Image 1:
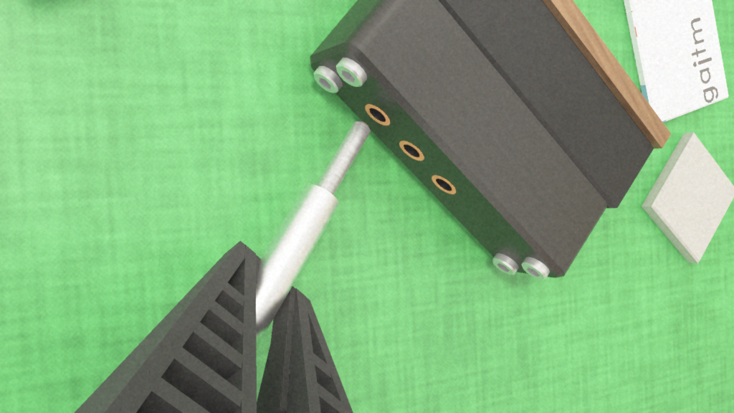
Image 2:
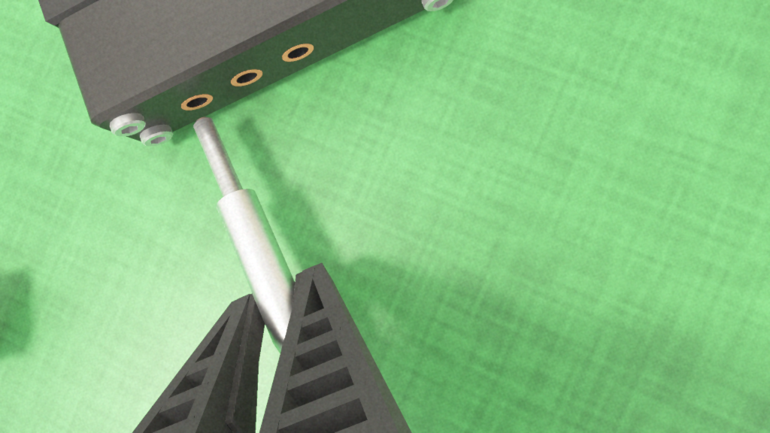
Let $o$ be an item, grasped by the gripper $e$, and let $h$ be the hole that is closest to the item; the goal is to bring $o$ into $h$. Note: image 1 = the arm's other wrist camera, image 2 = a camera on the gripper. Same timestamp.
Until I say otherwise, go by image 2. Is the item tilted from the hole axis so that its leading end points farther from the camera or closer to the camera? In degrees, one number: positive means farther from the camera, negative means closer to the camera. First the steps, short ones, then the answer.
If it were straight, the item would be seen about 69° from end-on
It's seen about 62° from end-on
Its tail end leans 69 - 62 = 7° closer to the camera, so its leading end points farther from the camera
Answer: +7

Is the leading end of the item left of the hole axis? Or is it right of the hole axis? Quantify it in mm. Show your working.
Leading end at [202, 121], hole at [197, 102]
Gap along the axis ≈ 3.5 mm
Pushed straight in, it lands at [196, 105]
Its miss has a component of 1.5 px left
Scale that way ≈ 5.2 px/mm
Offset = 1.5 / 5.2 = 0.3 mm
Answer: 0.3 mm left

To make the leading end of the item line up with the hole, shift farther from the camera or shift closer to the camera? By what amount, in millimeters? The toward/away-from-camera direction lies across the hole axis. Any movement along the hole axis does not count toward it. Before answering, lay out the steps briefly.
Image 2: leading end at [202, 121], hole at [197, 102]
Image 1: leading end at [363, 125], hole at [377, 114]
Let g be the gap along the axis, d the offset away from image 2's camera, and s the offset to the right in image 2
s ≈ -0.3 mm
In image 2 it looks 3.7 mm out along the axis: 0.92 g + 0.38 d = 3.7
In image 1 it looks -1.0 mm across the axis (right is positive): -0.64 d + 0.76 s = -1.0
Solving: g = 3.5 mm, d = 1.2 mm
Answer: 1.2 mm closer

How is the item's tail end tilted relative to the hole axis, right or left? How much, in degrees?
3° right
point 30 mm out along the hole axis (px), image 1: [291, 225]
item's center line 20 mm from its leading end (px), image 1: [317, 203]
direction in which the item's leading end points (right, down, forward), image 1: [0.46, -0.82, 0.35]
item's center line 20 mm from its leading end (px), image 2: [239, 208]
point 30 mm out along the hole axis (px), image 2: [249, 243]
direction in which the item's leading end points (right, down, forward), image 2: [-0.42, -0.86, 0.28]
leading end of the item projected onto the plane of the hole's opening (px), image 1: [372, 113]

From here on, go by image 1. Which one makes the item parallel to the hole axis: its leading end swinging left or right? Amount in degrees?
7° right
